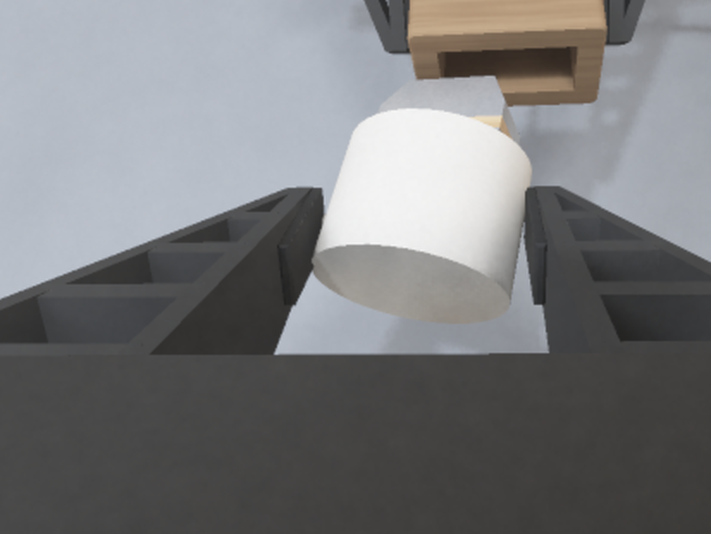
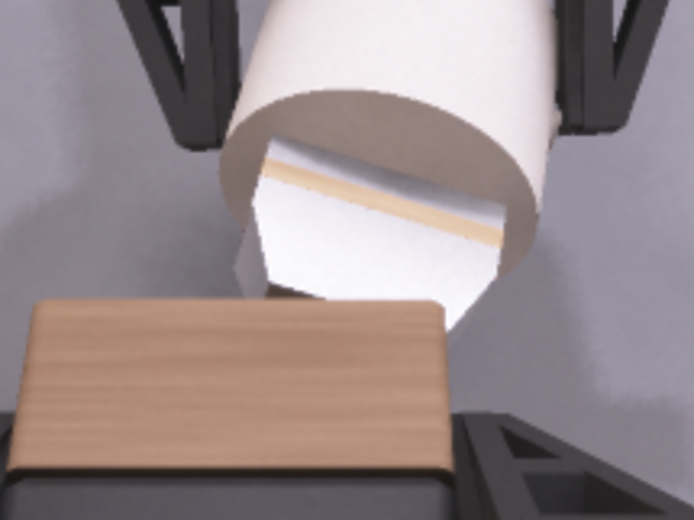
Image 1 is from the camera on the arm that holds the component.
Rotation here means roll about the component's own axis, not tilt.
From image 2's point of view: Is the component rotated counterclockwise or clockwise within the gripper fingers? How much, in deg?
Clockwise, 17°

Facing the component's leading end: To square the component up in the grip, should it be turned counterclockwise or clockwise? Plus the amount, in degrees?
Counterclockwise, 17°

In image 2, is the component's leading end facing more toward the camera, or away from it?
Toward
